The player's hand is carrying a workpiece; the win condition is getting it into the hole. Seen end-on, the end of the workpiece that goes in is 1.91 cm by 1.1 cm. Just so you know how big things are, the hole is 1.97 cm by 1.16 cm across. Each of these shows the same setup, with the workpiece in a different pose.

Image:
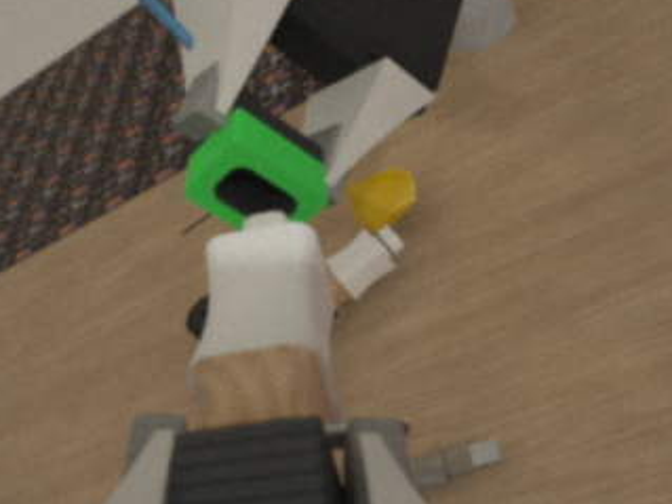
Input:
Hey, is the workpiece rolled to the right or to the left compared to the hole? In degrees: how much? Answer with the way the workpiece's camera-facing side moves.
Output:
36.4 degrees right
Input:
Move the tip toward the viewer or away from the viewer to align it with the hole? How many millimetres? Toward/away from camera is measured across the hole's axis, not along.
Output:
2 mm toward
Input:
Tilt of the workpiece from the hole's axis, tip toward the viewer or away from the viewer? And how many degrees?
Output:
5.3 degrees away
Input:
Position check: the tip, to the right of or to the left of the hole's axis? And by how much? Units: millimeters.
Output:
4 mm right
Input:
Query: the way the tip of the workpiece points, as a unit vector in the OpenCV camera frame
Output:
[0.04, -0.55, 0.84]
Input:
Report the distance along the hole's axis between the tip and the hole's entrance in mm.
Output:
14 mm

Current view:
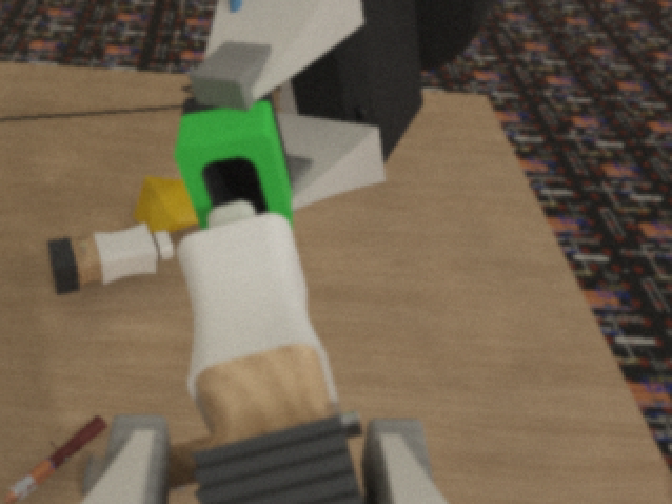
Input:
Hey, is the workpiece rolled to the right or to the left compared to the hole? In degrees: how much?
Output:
0.0 degrees
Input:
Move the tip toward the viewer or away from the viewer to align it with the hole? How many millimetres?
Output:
6 mm toward
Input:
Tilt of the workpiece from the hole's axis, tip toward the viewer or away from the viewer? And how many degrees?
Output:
2.3 degrees away
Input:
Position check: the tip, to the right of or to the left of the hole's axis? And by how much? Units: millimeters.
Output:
1 mm right
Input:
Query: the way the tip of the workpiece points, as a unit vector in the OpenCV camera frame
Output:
[-0.14, -0.59, 0.79]
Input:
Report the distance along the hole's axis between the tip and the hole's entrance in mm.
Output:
8 mm

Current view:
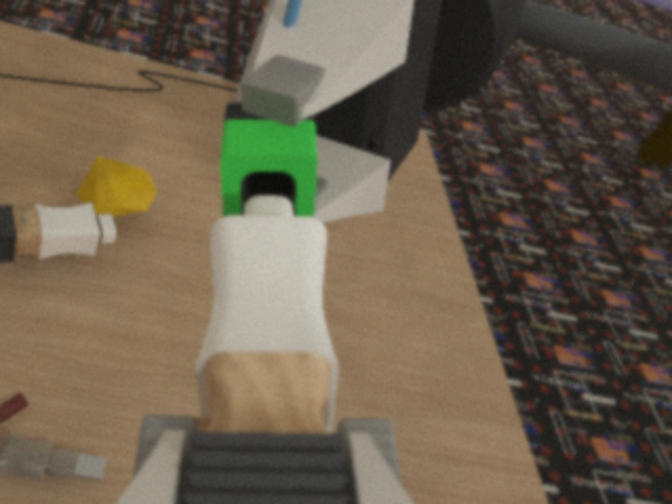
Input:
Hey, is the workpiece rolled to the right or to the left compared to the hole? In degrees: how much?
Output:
0.0 degrees
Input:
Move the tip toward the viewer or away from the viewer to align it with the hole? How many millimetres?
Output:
0 mm
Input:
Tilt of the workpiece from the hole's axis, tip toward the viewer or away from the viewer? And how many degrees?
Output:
0.0 degrees
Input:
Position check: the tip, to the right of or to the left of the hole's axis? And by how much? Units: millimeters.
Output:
0 mm
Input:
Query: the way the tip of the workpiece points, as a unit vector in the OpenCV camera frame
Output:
[0.02, -0.62, 0.78]
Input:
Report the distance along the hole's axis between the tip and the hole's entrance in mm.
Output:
7 mm

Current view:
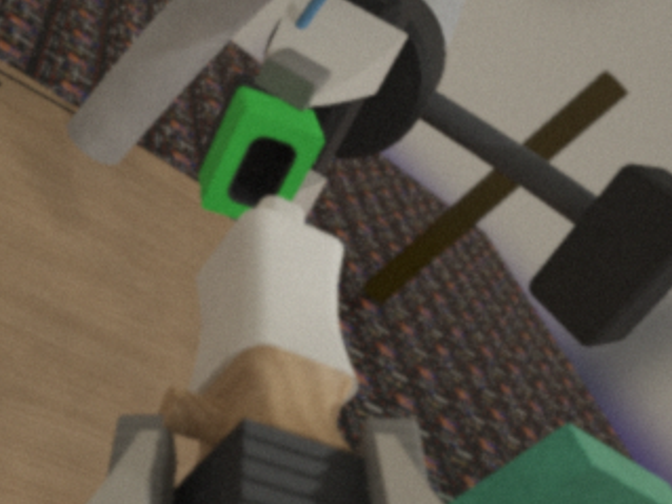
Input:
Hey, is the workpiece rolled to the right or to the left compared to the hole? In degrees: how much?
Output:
5.4 degrees right
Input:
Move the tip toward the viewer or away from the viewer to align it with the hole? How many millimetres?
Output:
2 mm toward
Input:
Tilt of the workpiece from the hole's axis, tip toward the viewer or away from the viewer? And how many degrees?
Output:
4.1 degrees toward
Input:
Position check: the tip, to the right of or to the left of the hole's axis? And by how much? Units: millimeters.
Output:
1 mm left
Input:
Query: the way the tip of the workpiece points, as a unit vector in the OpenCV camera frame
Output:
[0.02, -0.62, 0.78]
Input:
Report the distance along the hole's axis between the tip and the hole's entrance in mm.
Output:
20 mm

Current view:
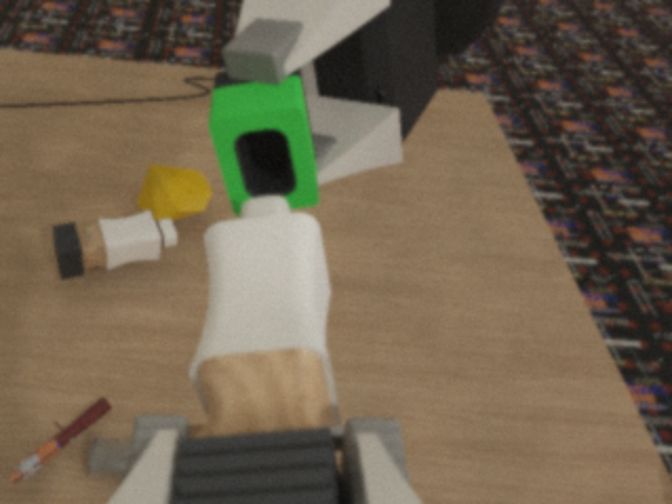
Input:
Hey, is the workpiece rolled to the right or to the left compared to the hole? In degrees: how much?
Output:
0.9 degrees right
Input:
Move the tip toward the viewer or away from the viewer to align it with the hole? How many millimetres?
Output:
7 mm toward
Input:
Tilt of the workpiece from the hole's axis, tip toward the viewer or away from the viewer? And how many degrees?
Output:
0.0 degrees
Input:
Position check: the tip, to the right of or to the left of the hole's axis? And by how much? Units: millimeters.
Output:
1 mm right
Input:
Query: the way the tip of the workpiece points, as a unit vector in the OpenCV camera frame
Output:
[0.02, -0.62, 0.78]
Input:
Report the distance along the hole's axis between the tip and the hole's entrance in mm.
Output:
15 mm

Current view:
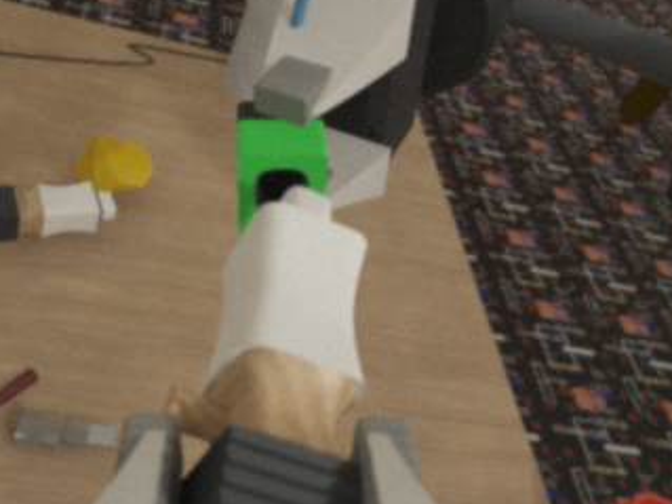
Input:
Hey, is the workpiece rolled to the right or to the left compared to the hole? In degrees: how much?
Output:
23.0 degrees right
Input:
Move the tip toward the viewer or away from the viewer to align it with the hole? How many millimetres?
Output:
10 mm away
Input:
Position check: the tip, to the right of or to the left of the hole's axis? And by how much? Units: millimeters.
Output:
3 mm right
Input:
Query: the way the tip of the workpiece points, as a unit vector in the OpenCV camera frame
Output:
[0.13, -0.67, 0.74]
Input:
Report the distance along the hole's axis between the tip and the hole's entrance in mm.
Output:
17 mm

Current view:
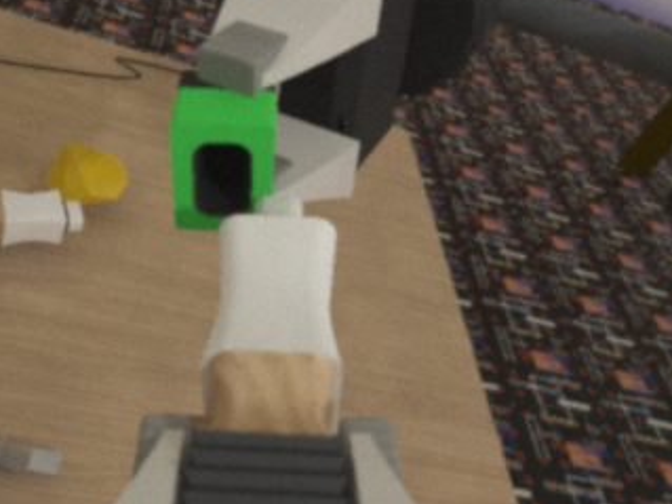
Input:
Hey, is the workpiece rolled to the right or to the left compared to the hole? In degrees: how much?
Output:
2.0 degrees left
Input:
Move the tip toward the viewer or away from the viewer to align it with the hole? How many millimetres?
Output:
12 mm toward
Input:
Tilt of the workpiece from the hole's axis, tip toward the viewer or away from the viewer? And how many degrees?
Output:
0.3 degrees toward
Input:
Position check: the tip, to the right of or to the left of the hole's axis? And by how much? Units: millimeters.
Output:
13 mm right
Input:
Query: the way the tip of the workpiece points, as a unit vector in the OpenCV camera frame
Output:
[0.06, -0.63, 0.78]
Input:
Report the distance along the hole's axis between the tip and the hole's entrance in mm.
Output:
0 mm

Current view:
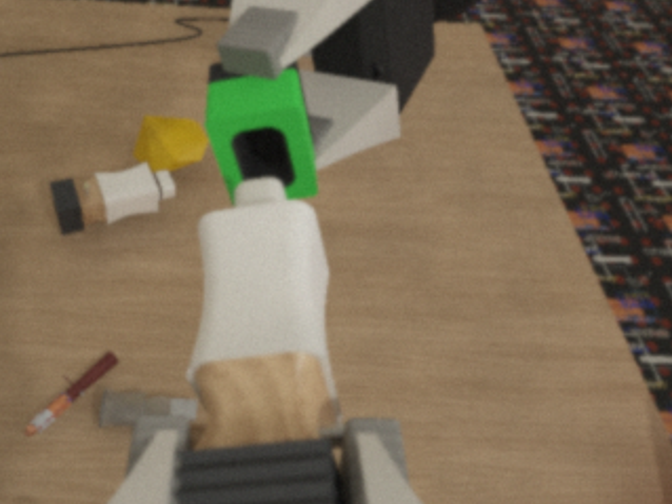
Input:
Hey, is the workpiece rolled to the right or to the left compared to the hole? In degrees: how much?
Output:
0.0 degrees
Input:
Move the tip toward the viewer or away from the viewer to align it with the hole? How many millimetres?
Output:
0 mm
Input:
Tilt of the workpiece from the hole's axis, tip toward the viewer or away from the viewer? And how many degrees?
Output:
0.1 degrees away
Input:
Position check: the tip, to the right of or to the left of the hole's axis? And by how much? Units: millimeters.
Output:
0 mm
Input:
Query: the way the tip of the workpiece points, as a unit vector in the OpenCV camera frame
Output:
[0.00, -0.71, 0.71]
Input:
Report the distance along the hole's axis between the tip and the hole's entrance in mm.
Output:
15 mm
